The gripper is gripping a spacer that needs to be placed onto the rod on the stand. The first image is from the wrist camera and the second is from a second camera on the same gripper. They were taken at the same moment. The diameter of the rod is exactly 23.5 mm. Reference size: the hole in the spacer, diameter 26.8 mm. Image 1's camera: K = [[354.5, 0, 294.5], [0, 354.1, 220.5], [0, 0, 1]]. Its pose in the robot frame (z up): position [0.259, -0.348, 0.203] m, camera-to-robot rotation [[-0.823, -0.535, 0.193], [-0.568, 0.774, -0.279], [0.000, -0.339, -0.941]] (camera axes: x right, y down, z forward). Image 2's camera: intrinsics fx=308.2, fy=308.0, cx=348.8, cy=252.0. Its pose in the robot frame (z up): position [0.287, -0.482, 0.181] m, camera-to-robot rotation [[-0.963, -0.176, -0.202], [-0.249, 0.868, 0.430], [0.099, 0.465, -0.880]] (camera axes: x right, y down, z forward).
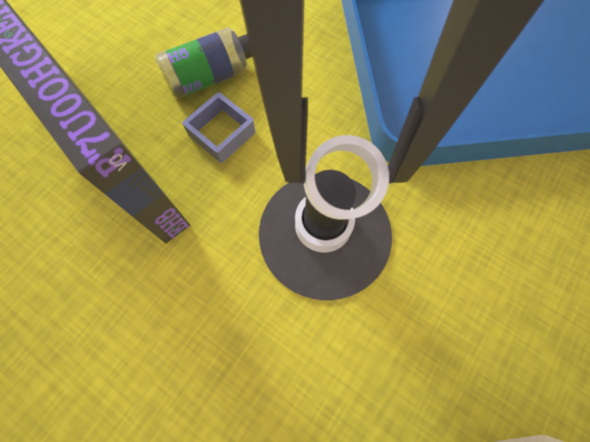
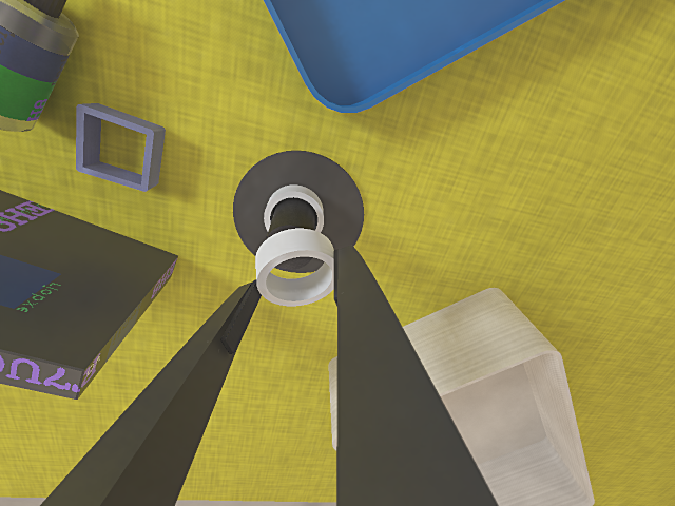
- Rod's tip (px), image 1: (331, 191)
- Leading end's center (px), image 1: (342, 181)
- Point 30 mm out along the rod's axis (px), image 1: (338, 159)
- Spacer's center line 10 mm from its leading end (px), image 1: (346, 177)
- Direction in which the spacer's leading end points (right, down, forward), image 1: [-0.05, 0.02, 1.00]
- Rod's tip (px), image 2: (289, 248)
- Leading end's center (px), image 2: (295, 258)
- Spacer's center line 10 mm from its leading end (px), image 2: (299, 275)
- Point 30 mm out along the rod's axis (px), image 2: (284, 283)
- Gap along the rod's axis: 11.8 mm
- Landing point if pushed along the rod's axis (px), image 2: (297, 246)
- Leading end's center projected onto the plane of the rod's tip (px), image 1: (338, 192)
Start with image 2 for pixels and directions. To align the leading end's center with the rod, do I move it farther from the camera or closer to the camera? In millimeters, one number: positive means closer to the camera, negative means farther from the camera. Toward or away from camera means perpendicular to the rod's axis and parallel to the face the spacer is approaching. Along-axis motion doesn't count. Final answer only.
-1.7
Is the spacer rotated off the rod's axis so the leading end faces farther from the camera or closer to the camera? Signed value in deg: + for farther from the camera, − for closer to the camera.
-14.7
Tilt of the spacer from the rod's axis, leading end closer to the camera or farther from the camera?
Closer
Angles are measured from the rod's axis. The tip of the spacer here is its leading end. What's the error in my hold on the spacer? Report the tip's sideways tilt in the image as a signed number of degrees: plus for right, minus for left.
-11.9°
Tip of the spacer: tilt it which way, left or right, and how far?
11.9° to the right
